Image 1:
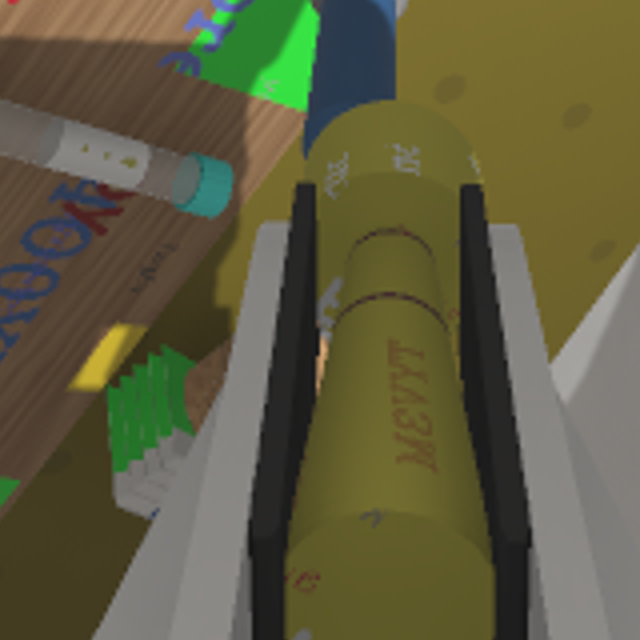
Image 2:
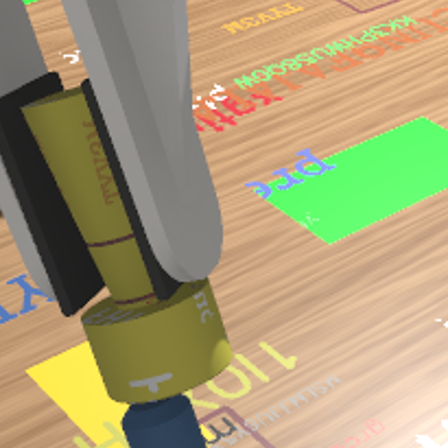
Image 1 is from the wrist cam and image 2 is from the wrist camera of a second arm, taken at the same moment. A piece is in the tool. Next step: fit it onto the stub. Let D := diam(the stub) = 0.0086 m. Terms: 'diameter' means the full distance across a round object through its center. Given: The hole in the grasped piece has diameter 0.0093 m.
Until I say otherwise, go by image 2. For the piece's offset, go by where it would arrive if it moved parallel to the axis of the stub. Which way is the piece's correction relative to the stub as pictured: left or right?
Left

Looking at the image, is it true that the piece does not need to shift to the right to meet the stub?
Yes

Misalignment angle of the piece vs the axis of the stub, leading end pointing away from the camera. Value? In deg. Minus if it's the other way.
-2.6

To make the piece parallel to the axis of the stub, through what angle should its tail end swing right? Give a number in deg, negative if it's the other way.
-0.8

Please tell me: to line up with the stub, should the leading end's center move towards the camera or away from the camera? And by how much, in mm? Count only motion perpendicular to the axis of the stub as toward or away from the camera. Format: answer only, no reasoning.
2 mm away
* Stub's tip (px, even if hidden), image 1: (349, 157)
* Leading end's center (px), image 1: (392, 180)
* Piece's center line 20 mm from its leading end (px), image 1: (390, 381)
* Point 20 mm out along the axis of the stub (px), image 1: (337, 354)
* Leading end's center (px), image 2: (171, 375)
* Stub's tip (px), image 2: (151, 400)
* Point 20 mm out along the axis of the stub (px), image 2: (92, 242)
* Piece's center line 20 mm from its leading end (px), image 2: (114, 211)
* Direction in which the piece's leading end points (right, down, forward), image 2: [0.27, 0.91, 0.32]
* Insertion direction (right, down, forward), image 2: [0.27, 0.89, 0.37]
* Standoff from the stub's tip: 3 mm
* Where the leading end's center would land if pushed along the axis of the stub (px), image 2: (179, 396)
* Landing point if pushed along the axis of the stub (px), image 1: (391, 158)

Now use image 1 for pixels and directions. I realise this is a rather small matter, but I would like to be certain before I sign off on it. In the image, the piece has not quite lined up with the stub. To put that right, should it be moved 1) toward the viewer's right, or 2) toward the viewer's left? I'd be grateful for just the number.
2

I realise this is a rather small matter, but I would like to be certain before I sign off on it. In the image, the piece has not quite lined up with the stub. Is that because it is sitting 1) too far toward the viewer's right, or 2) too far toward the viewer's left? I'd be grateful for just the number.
1
